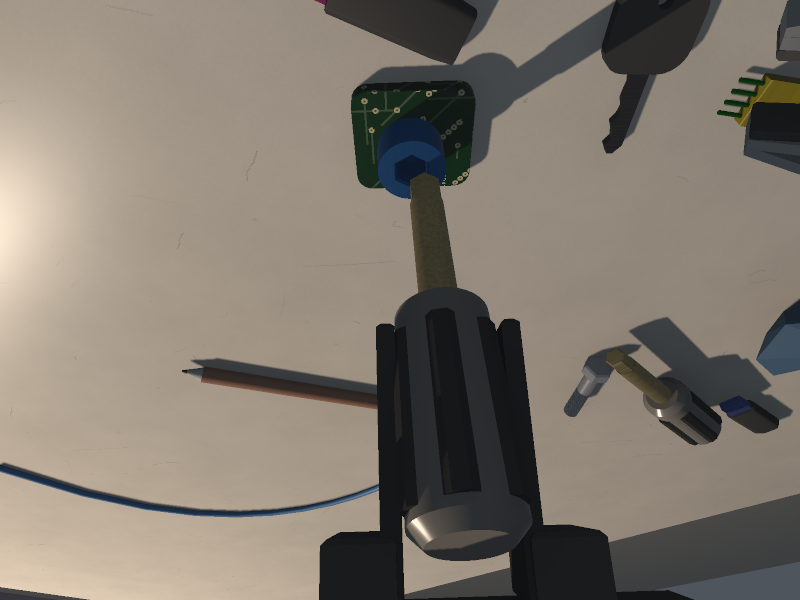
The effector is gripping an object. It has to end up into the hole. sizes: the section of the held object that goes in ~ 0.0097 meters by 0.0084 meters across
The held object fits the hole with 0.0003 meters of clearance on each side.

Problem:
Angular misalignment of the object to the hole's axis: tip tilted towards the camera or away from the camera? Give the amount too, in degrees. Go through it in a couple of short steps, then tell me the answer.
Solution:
If it were straight, the object would be seen about 37° from end-on
It's seen about 36° from end-on
Its back end leans 37 - 36 = 1° towards the camera, so its tip points away from the camera
Answer: away, 1°
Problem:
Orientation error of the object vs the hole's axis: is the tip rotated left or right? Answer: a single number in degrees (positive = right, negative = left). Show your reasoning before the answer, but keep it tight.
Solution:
Tip at (424,184)
50 mm back along its center line: (440,309)
If it were straight, that would be at (436,311)
The difference has a component of 3.4 px right
At about 4.2 px/mm, that's 3.4 / 4.2 = 0.8 mm
Its back end leans asin(0.8 / 50) = 1° that way, so its tip points left
Answer: -1
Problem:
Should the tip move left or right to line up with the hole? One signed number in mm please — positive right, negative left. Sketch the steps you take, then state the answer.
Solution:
Tip at (424,184), hole at (412,171)
Gap along the axis ≈ 2.4 mm
Pushed straight in, it lands at (423,179)
Its miss has a component of 10.8 px right
Scale that way ≈ 3.32 px/mm
Offset = 10.8 / 3.32 = 3.3 mm
Answer: -3.3
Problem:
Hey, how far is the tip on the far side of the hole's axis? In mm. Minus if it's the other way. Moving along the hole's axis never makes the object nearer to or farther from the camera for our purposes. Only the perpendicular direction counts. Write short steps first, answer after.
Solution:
Tip at (424,184), hole at (412,171)
Gap along the axis ≈ 2.4 mm
Pushed straight in, it lands at (423,179)
Its miss has a component of 9.8 px away from the camera
Scale that way ≈ 2.76 px/mm
Offset = 9.8 / 2.76 = 3.6 mm
Answer: 3.6
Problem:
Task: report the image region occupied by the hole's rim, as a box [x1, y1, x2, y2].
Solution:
[396, 157, 427, 184]
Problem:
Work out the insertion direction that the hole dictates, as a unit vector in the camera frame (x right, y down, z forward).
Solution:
[-0.03, -0.76, 0.65]
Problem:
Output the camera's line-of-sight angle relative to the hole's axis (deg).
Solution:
35°
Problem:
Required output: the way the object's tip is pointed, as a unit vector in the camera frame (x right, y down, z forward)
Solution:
[-0.04, -0.74, 0.67]
